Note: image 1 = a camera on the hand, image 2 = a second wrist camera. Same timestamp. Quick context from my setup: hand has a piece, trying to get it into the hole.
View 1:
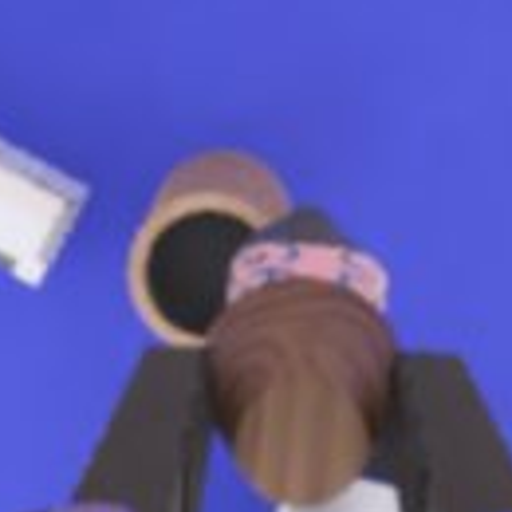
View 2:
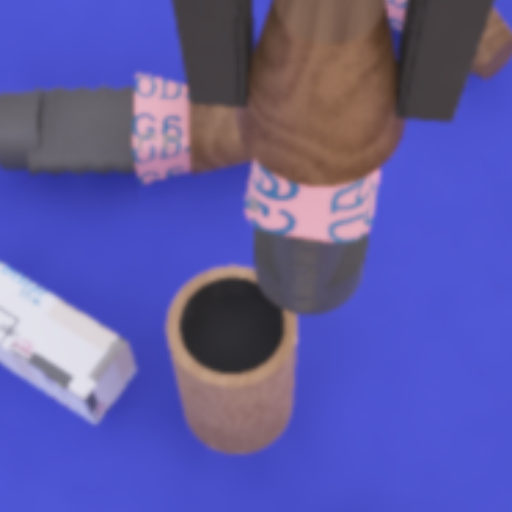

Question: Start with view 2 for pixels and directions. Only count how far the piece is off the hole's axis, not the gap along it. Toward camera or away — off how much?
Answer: 2.8 mm away from the camera.

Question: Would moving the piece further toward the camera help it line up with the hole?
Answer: Yes

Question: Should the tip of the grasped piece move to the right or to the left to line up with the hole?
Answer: Left

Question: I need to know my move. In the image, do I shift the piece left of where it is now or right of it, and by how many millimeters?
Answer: Left of it, 14.9 mm
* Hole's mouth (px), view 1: (209,275)
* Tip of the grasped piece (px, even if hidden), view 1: (299,281)
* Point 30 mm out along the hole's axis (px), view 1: (198,321)
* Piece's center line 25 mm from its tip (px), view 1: (300,324)
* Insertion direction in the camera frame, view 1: [0.04, -0.36, 0.93]
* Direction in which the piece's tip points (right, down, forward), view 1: [0.04, -0.36, 0.93]
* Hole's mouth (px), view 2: (232,324)
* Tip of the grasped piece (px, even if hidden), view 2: (308,267)
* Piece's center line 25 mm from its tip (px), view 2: (313,200)
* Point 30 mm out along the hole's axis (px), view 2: (227,258)
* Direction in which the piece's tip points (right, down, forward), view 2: [0.01, 0.43, 0.90]
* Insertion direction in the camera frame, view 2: [0.01, 0.43, 0.90]
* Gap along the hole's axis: 20.7 mm
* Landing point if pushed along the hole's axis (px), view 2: (305,312)
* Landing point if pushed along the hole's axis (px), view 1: (299,252)
